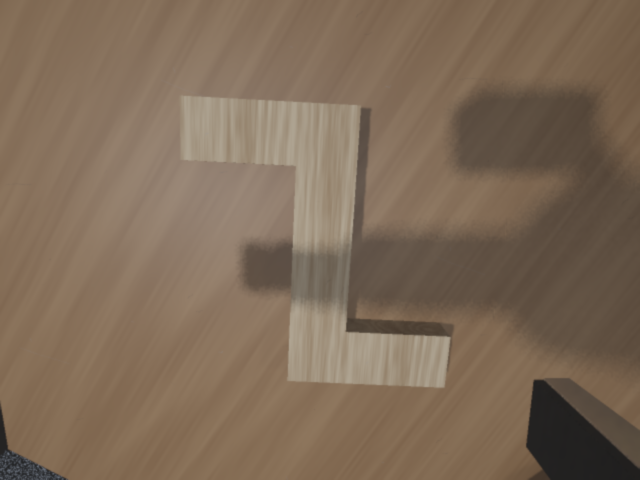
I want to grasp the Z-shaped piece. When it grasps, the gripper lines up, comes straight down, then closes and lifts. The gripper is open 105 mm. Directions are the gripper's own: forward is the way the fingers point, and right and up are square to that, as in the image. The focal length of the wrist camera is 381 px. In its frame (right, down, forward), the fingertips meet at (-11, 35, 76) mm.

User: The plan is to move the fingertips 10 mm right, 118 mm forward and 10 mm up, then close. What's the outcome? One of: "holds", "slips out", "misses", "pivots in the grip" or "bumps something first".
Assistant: holds

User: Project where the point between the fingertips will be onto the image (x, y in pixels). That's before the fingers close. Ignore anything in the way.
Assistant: (317, 246)

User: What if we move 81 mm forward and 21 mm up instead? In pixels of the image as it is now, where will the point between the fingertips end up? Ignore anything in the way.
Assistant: (292, 238)

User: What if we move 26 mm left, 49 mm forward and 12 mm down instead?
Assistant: (209, 353)

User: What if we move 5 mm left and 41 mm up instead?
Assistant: (231, 210)
